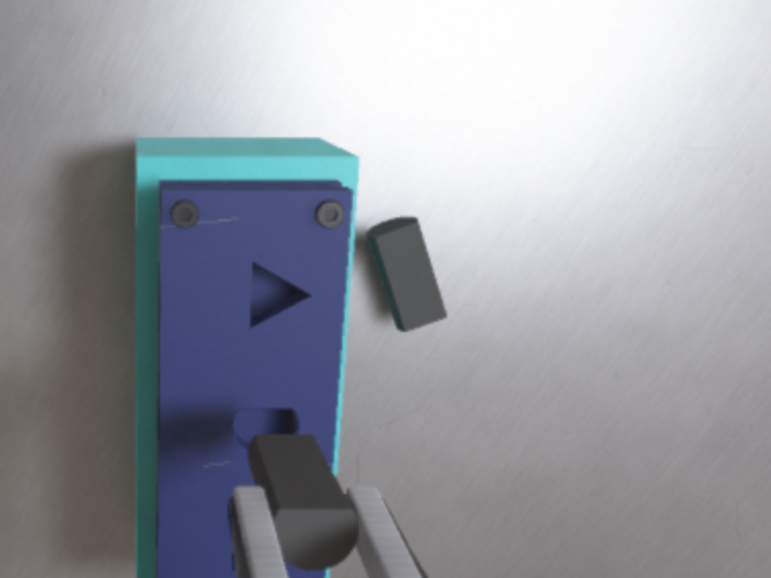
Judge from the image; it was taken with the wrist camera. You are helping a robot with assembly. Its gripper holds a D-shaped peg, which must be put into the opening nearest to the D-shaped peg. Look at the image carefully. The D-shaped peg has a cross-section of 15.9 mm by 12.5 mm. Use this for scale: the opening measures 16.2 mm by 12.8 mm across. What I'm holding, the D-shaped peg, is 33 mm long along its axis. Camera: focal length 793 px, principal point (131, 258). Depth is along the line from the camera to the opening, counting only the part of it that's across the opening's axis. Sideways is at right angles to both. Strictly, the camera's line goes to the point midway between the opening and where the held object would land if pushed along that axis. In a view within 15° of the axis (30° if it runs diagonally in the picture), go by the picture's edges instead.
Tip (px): (282, 453)
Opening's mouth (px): (265, 427)
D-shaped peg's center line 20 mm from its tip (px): (301, 497)
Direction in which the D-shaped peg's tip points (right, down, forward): [0.01, -0.20, 0.98]
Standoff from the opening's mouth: 25.1 mm
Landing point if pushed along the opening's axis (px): (264, 404)

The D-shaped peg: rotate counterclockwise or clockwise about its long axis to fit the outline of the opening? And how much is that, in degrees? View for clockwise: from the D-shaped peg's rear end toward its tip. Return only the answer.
0 degrees

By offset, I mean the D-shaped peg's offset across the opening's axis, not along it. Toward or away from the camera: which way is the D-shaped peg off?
Toward the camera

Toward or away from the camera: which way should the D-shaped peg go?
Away from the camera
